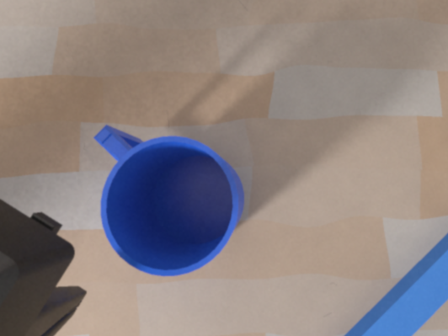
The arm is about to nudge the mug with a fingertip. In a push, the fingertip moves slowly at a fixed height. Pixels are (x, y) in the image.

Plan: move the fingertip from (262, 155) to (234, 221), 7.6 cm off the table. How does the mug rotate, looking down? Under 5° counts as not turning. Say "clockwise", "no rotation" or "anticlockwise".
clockwise
